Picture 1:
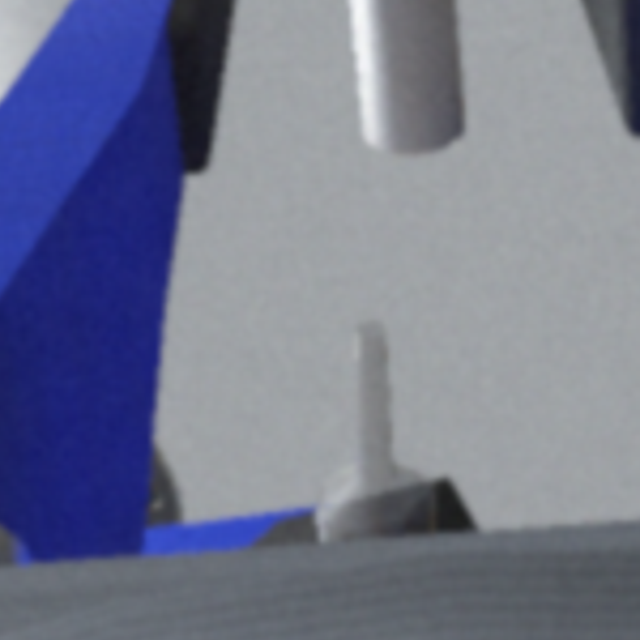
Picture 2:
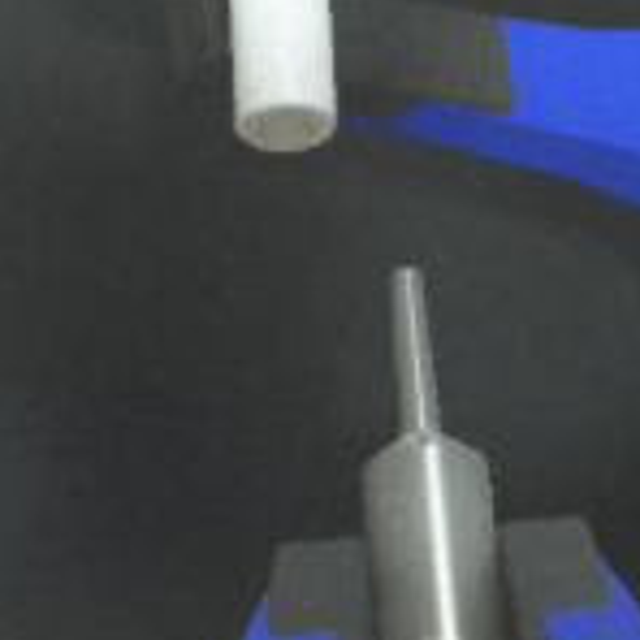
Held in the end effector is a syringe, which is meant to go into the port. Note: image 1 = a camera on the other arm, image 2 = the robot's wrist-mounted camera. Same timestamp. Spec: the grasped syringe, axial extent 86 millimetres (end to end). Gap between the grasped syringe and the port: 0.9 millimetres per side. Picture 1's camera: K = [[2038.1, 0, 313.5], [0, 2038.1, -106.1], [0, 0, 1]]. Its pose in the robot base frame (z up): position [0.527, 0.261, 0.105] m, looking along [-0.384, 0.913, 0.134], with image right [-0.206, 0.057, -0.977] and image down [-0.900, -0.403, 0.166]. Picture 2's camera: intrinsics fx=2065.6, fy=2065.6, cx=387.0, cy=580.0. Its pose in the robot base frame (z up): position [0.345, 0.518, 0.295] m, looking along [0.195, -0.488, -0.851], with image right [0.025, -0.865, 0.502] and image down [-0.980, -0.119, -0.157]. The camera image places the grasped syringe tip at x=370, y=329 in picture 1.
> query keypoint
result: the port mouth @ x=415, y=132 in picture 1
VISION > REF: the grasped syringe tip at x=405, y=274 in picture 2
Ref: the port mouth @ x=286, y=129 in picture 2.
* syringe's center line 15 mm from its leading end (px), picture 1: x=374, y=457
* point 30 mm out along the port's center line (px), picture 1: x=438, y=391
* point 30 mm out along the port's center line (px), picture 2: x=301, y=418
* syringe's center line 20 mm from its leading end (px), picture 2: x=424, y=468
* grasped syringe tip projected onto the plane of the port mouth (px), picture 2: x=395, y=122
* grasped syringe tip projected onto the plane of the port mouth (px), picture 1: x=356, y=182

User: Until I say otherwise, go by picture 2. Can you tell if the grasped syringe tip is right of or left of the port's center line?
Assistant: right

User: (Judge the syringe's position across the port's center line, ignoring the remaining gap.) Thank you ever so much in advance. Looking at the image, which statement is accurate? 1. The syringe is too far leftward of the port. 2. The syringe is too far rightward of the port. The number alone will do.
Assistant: 2

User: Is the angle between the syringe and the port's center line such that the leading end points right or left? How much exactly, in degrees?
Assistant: 1.3 degrees left

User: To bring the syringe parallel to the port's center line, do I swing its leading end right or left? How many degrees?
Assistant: 1.3 degrees right

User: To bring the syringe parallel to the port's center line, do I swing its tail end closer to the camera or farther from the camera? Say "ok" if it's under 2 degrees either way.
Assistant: farther

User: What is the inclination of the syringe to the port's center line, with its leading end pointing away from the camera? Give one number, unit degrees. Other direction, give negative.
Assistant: 3.0
